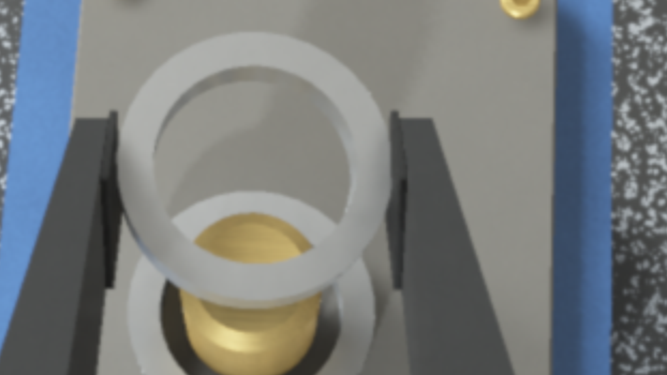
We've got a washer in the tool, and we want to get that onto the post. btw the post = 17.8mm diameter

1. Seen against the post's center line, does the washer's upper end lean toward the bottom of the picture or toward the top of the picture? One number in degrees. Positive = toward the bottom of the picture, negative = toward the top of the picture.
+2
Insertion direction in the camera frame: [0.01, 0.27, 0.96]
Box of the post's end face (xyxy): [195, 224, 306, 333]
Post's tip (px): (250, 278)
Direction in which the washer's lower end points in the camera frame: [-0.06, 0.24, 0.97]
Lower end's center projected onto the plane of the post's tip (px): (251, 183)
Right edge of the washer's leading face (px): (384, 178)
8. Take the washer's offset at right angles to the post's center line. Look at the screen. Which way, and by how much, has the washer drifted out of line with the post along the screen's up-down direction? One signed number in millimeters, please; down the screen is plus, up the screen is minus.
-12 mm
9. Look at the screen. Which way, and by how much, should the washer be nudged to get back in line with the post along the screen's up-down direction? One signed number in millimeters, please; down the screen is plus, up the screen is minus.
+12 mm
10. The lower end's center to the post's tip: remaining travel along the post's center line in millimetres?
Unclear from nearly end-on: roughly 0 to 22 mm. A look from the side would settle it.
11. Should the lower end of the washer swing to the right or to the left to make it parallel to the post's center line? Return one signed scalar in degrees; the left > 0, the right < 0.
-4
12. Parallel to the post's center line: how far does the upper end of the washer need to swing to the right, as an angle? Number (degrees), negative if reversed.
-4
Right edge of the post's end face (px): (306, 278)
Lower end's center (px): (251, 176)
